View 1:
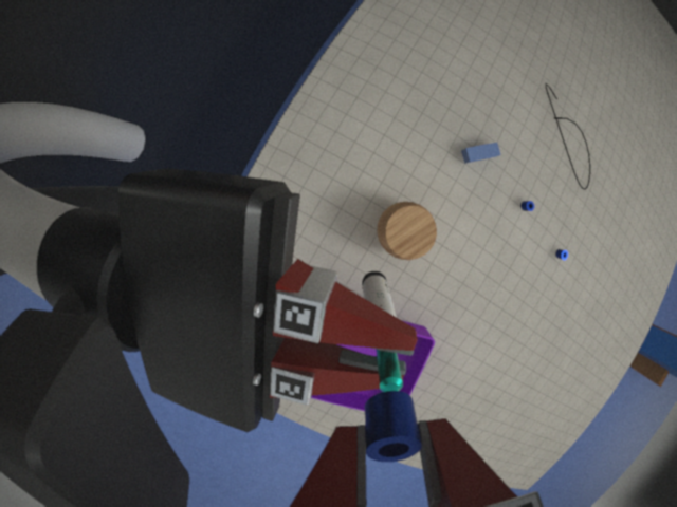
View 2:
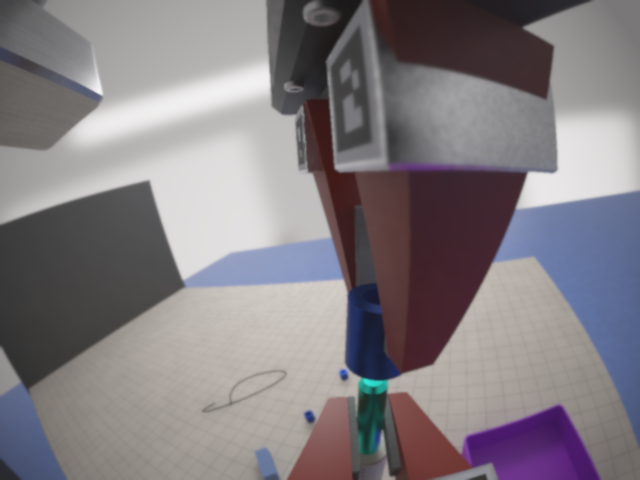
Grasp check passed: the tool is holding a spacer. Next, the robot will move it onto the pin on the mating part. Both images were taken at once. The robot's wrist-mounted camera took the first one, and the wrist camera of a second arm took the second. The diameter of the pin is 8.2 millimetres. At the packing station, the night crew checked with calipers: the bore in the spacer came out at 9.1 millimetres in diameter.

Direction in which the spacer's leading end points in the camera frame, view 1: [0.06, -0.38, 0.92]
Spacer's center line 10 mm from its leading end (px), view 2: [380, 326]
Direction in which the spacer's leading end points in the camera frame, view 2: [0.02, 0.98, 0.22]
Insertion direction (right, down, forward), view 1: [0.07, -0.33, 0.94]
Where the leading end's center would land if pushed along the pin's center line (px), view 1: [386, 388]
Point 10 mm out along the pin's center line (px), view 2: [375, 350]
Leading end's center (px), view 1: [389, 405]
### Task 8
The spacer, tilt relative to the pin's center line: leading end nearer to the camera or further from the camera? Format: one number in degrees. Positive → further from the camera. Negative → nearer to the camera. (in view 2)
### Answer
-1
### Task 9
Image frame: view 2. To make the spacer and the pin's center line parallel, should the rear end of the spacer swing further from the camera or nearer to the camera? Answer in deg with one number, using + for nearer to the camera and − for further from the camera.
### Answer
+1
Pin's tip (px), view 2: [373, 379]
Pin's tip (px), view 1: [391, 388]
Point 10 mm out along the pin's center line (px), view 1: [394, 409]
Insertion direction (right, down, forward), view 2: [0.07, 0.97, 0.23]
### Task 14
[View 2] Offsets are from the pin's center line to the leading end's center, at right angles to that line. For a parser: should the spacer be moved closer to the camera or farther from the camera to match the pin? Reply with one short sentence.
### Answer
It should be moved farther from the camera.
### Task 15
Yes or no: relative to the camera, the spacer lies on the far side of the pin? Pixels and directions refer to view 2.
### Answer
No
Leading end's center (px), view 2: [376, 360]
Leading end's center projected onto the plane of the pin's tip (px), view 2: [375, 383]
